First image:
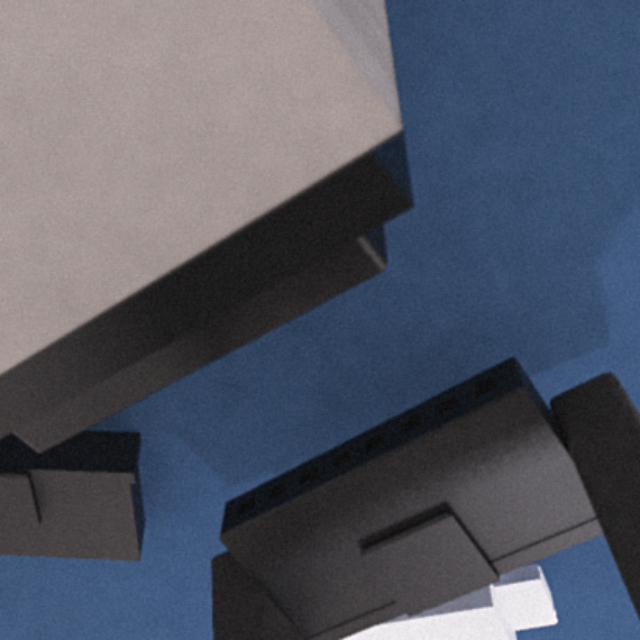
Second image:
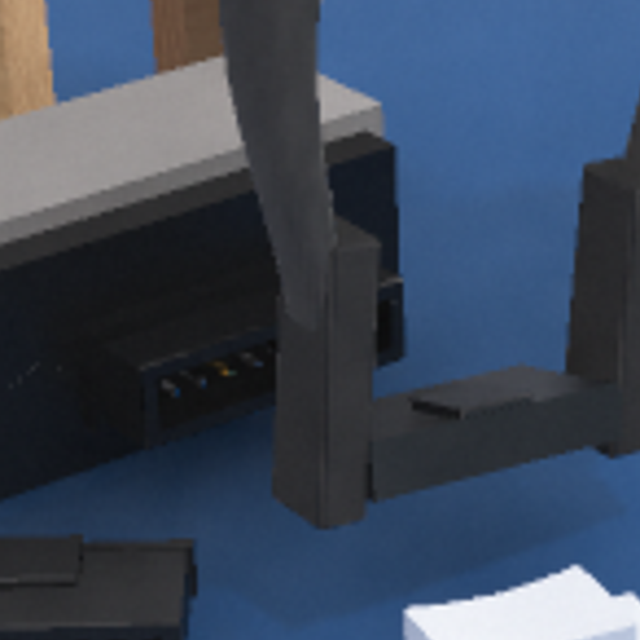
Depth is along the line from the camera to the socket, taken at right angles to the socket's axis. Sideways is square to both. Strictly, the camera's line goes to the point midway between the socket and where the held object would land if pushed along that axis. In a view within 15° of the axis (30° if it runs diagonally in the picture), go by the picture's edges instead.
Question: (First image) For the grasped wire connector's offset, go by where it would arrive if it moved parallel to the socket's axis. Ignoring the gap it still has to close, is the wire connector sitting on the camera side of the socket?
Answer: Yes

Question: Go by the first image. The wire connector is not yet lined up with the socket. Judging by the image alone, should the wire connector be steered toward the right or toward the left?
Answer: Toward the left

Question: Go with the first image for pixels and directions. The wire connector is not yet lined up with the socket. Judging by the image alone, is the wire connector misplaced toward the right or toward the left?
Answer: Toward the right

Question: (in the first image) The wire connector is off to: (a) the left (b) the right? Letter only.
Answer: b

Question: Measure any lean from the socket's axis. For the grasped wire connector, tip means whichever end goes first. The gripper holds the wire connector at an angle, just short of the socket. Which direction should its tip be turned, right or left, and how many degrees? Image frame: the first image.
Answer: Left, 6 degrees

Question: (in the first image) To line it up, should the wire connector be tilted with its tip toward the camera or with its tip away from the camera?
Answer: Tilt it 11° with its tip toward the camera.

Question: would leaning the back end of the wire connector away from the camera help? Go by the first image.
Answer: yes
